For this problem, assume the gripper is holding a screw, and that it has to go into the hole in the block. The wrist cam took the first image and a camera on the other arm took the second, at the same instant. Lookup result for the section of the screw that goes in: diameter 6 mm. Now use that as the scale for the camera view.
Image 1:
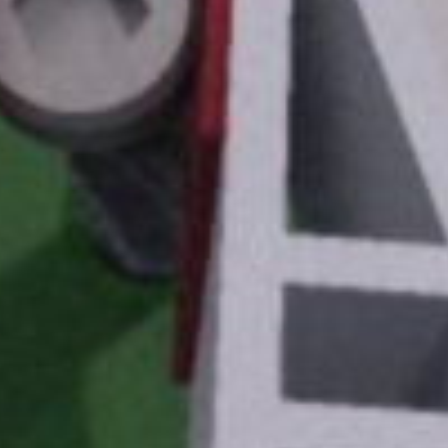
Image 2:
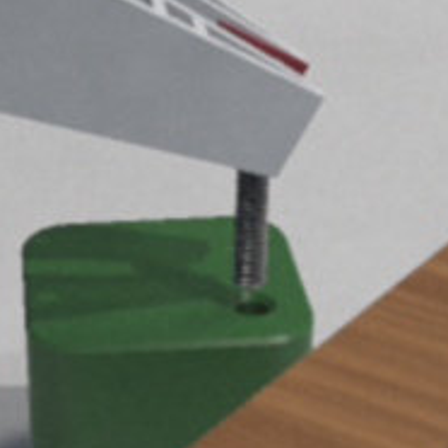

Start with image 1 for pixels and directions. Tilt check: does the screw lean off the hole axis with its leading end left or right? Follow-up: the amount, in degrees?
6° right

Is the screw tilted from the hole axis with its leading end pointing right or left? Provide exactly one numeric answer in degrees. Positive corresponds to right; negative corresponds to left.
6

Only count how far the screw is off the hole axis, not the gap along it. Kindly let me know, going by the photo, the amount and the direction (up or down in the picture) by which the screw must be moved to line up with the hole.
Up, 1 mm

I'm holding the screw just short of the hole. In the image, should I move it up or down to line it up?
up

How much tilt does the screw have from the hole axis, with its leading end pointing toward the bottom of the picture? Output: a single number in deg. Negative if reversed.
1

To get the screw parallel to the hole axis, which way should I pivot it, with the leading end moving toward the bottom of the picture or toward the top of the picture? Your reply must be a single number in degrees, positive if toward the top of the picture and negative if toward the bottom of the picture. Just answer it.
1
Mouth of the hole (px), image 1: [152, 216]
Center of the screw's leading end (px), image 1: [155, 215]
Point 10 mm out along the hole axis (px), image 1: [160, 173]
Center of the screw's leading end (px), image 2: [249, 283]
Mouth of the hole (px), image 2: [252, 303]
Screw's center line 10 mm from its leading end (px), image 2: [250, 227]
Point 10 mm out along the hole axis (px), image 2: [254, 252]
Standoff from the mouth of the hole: 4 mm
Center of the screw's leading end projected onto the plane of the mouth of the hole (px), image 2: [248, 304]
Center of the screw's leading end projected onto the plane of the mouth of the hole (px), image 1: [151, 231]
